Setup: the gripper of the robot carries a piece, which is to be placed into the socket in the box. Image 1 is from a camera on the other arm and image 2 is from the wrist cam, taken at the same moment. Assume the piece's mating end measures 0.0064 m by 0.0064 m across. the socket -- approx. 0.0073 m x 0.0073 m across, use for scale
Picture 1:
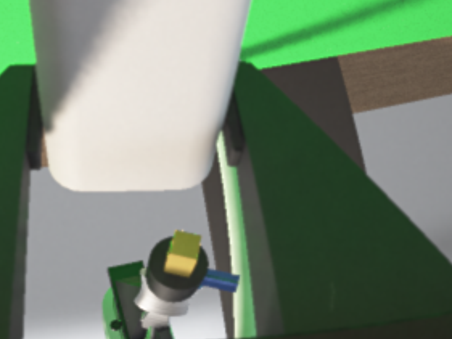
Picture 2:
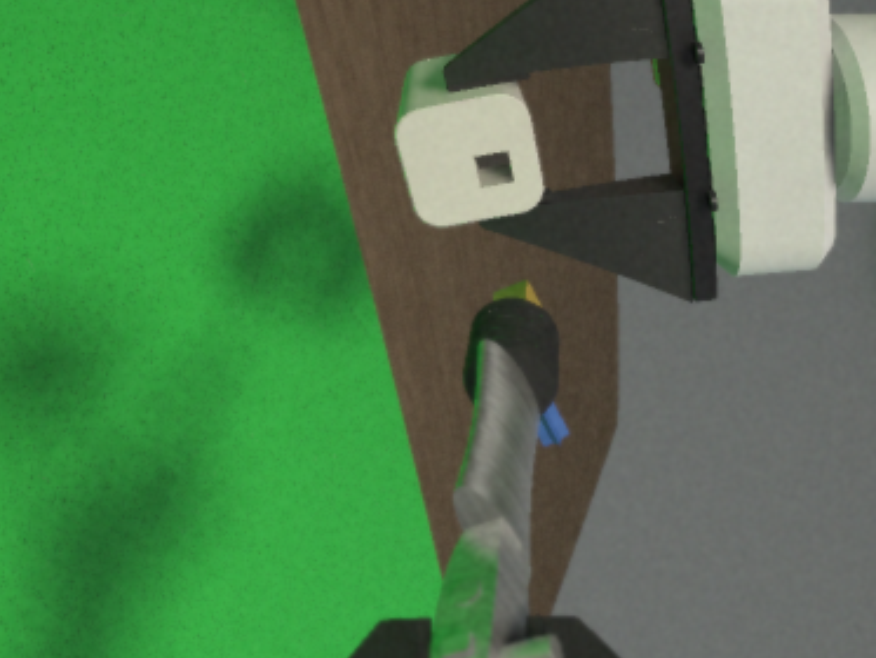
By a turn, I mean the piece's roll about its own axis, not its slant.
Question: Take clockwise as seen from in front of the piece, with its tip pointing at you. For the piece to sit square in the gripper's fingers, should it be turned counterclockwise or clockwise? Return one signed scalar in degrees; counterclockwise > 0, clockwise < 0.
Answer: 28
